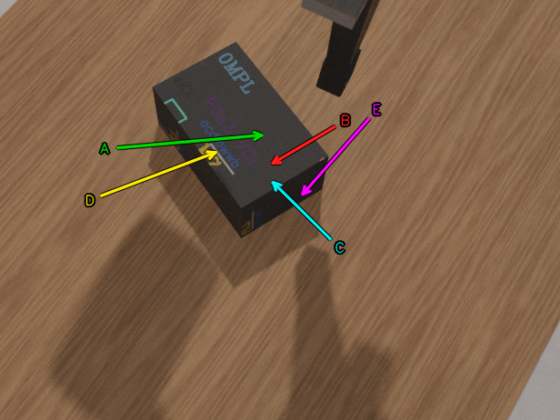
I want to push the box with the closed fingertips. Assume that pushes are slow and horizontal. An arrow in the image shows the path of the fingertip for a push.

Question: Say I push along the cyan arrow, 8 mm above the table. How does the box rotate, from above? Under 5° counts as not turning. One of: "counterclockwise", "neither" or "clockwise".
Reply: neither
